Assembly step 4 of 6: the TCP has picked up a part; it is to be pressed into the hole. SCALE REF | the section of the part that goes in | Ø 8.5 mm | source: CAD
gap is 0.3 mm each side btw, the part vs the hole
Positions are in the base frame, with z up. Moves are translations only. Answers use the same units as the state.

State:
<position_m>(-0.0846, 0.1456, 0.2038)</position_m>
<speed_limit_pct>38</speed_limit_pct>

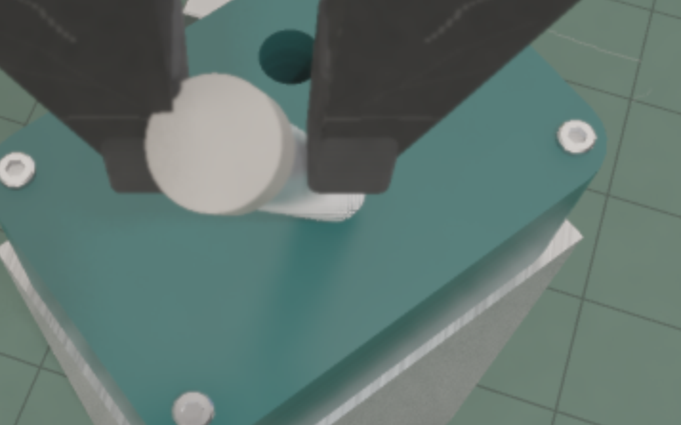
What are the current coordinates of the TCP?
(-0.0846, 0.1456, 0.2038)

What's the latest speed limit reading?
38%

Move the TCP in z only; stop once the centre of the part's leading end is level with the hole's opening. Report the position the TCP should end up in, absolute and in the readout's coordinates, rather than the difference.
(-0.0846, 0.1456, 0.2008)
